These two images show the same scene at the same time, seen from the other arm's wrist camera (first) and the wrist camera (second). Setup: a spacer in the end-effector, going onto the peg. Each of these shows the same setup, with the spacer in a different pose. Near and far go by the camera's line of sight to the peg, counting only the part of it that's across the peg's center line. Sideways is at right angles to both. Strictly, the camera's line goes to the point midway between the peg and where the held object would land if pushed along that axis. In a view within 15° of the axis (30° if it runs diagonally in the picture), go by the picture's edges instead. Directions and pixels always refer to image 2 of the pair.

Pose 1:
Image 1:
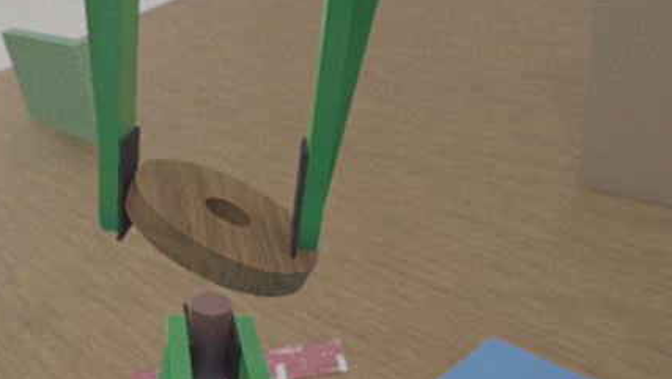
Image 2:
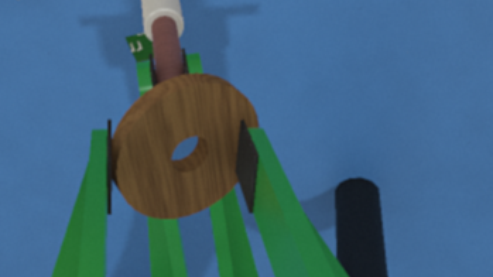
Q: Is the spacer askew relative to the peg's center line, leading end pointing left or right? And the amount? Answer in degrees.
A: 22° left
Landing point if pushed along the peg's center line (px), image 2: (175, 107)
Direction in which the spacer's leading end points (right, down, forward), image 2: [-0.38, -0.49, 0.79]

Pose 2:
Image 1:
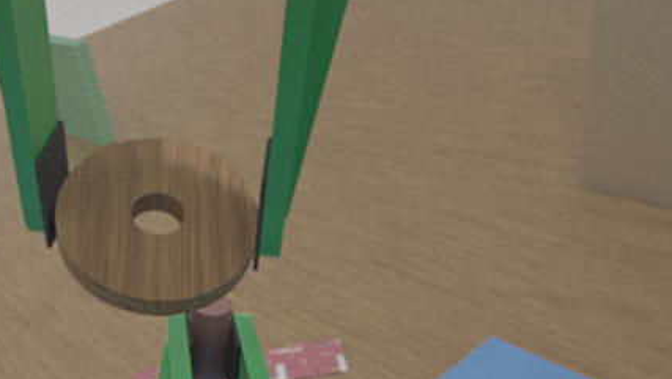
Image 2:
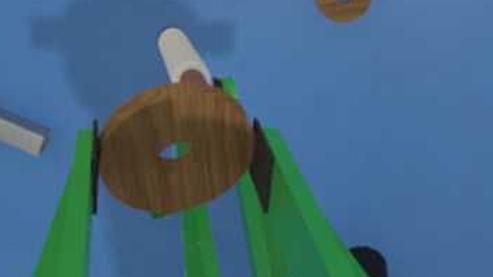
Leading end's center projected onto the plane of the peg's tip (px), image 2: (168, 124)
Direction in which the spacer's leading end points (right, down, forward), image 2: [-0.15, -0.65, 0.75]

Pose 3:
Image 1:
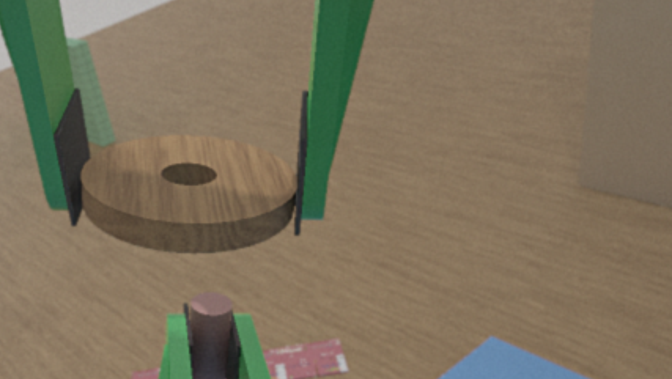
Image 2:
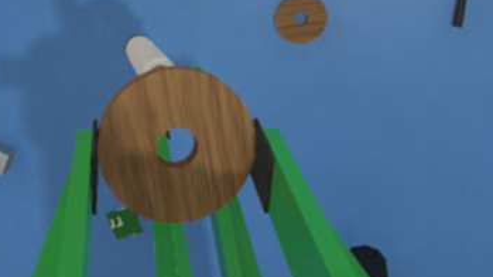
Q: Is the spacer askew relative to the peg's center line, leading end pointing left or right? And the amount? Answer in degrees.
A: 0°
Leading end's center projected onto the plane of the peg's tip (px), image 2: (161, 119)
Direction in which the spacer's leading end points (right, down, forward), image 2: [-0.07, -0.24, 0.97]

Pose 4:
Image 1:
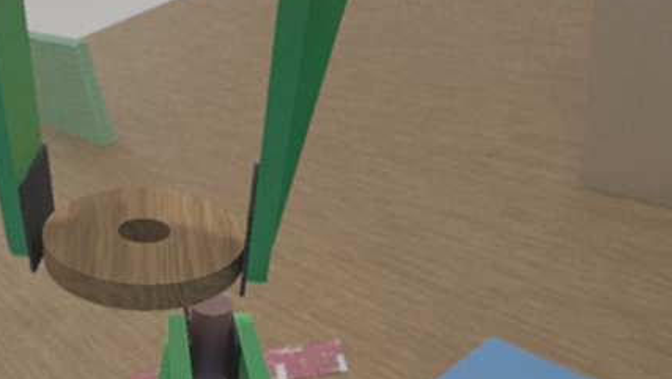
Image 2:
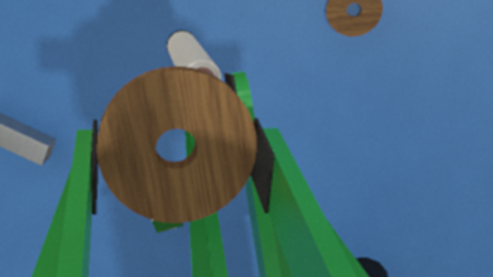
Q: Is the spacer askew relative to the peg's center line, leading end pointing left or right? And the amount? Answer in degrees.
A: 1° left
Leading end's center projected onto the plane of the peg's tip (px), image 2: (171, 129)
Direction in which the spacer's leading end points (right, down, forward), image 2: [-0.01, -0.26, 0.97]

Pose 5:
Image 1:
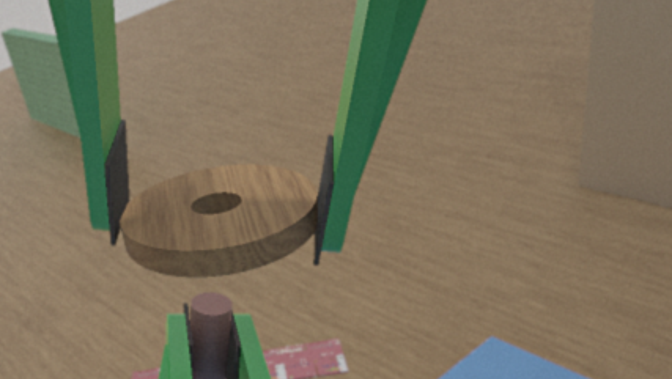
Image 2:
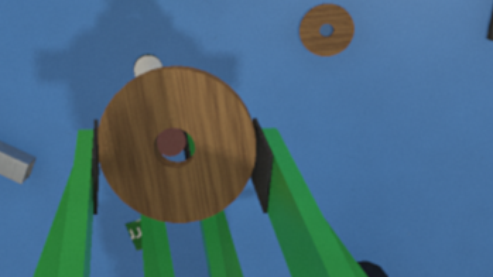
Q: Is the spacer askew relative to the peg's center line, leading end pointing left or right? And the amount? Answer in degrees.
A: 11° right
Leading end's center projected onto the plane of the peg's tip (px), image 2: (171, 127)
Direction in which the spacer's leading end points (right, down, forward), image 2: [0.19, -0.23, 0.95]
